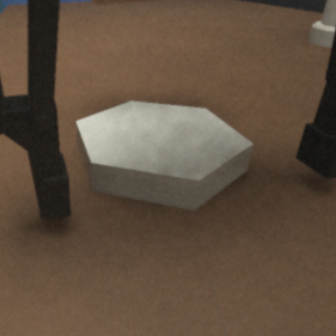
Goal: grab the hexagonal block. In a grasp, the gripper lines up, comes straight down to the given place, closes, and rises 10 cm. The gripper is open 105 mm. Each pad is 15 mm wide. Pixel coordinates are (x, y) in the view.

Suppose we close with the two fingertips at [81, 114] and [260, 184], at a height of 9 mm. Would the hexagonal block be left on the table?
No
